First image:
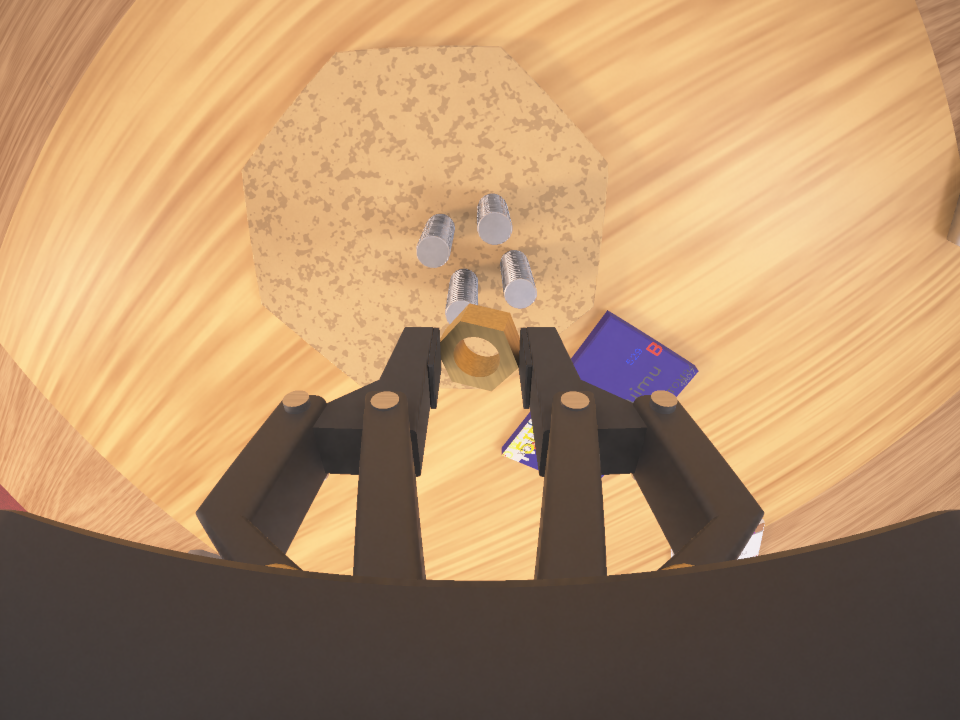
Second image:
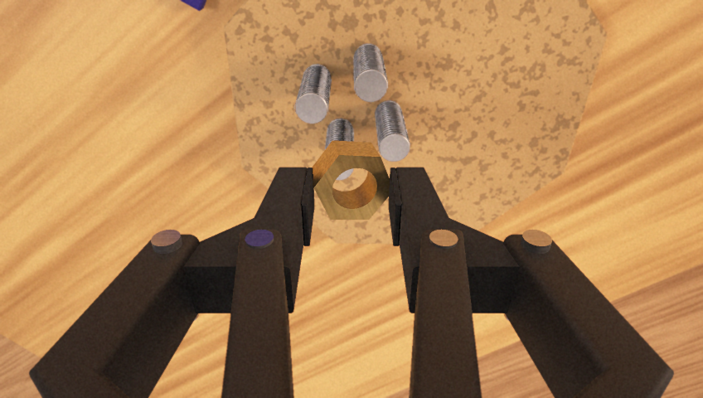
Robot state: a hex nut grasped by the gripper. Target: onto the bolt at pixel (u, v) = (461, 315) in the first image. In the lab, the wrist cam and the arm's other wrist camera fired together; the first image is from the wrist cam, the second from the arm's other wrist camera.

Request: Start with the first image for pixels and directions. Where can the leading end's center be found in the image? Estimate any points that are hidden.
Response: (484, 337)

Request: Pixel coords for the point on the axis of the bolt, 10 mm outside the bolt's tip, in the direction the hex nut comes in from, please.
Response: (459, 330)

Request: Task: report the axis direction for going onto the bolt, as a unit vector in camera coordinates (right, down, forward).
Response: [0.00, -0.51, 0.86]

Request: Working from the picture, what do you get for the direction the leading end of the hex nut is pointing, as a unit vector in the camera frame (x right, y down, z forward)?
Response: [0.21, -0.54, 0.81]

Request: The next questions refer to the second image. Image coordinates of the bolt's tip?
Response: (371, 86)

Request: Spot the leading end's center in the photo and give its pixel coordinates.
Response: (347, 172)

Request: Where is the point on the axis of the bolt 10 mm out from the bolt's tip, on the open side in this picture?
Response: (372, 99)

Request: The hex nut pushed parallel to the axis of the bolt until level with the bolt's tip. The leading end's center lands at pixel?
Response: (347, 118)

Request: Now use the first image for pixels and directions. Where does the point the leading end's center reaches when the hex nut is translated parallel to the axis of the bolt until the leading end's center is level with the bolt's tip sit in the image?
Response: (483, 285)

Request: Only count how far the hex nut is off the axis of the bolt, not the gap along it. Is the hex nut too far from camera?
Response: No

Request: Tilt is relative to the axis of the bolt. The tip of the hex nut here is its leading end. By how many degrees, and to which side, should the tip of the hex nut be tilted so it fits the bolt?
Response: 12° to the left

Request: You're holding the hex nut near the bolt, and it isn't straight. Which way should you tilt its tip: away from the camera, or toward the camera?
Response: away

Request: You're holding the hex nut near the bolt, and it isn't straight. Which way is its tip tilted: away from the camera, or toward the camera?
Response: toward
